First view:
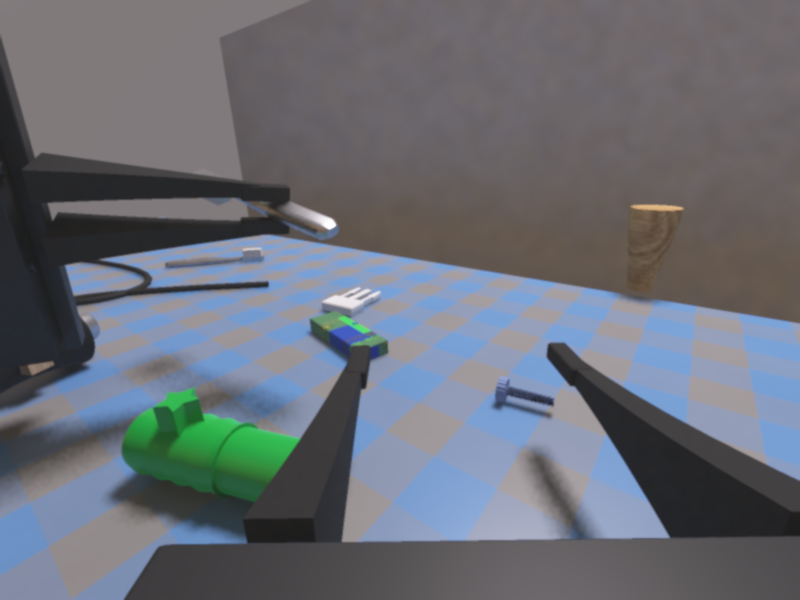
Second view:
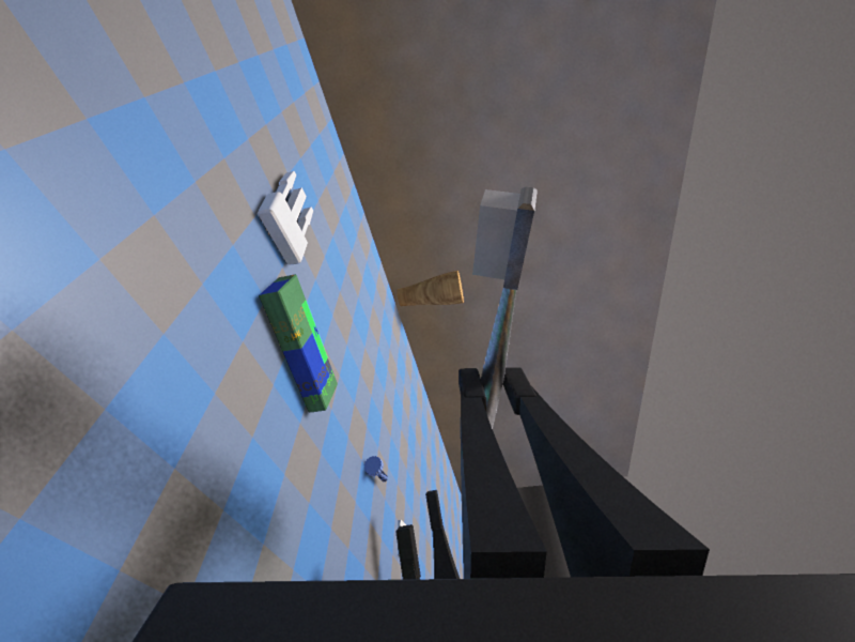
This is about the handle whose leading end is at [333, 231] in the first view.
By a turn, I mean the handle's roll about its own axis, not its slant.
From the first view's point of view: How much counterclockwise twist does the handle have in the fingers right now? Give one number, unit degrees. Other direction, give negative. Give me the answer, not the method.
14.9
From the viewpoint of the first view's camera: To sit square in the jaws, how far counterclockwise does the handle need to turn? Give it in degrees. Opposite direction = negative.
-14.9
